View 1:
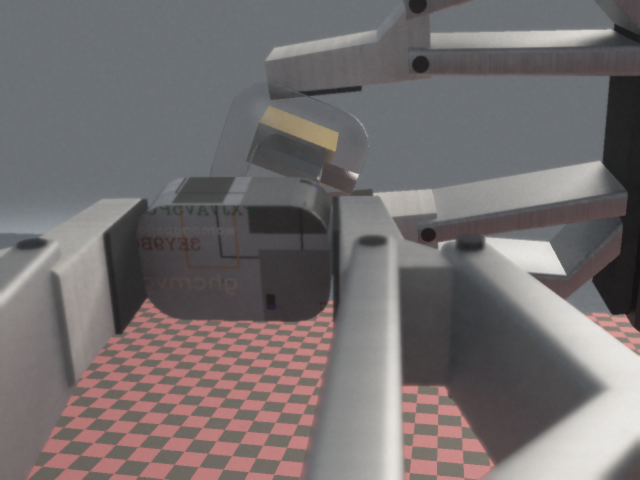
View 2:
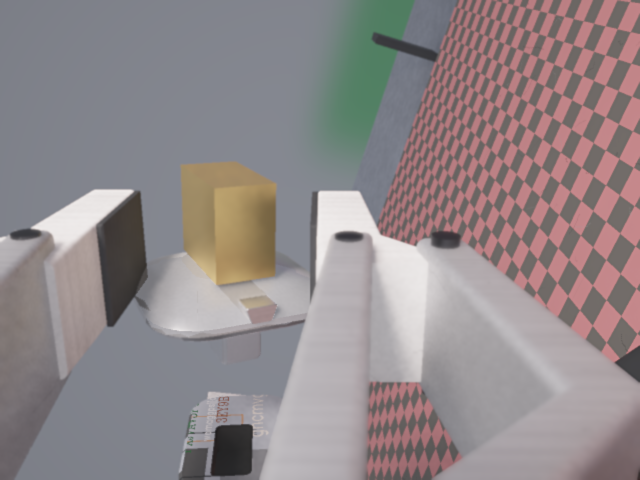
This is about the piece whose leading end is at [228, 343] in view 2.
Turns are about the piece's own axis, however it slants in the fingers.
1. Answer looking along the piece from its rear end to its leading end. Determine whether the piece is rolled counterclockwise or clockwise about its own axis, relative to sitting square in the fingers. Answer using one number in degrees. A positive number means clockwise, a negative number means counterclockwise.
-27.2

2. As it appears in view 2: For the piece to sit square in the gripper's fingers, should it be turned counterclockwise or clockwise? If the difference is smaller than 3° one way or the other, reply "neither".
clockwise

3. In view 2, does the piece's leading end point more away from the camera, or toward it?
away
